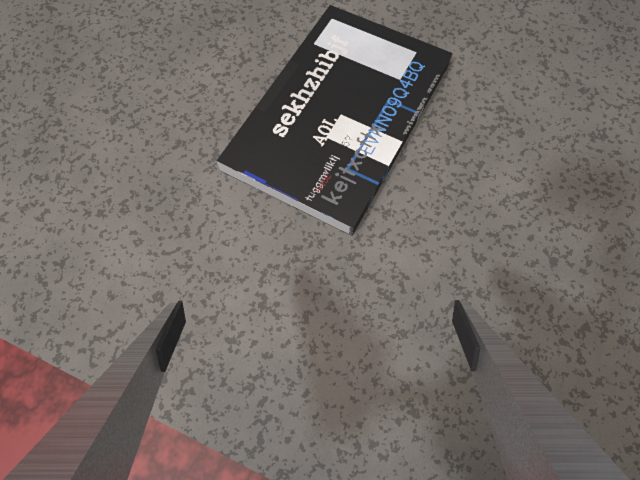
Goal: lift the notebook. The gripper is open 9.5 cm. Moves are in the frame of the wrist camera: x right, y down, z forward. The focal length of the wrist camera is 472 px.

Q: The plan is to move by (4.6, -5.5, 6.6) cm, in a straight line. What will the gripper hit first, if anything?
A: Nothing
